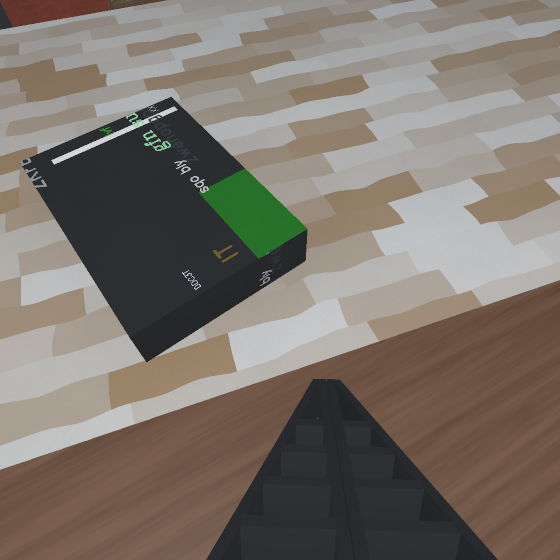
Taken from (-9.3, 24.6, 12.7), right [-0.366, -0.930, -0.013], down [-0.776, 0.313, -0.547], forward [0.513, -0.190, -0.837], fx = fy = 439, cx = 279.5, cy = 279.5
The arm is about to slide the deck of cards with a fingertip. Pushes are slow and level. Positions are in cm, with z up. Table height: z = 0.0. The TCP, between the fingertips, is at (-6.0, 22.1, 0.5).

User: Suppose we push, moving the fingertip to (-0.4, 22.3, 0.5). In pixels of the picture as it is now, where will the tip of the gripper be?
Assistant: (253, 251)

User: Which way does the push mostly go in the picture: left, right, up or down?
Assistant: up

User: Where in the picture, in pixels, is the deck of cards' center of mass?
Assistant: (160, 210)

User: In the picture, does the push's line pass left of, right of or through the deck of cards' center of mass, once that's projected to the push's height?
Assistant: Right of it

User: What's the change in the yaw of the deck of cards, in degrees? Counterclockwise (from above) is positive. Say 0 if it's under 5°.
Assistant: 9
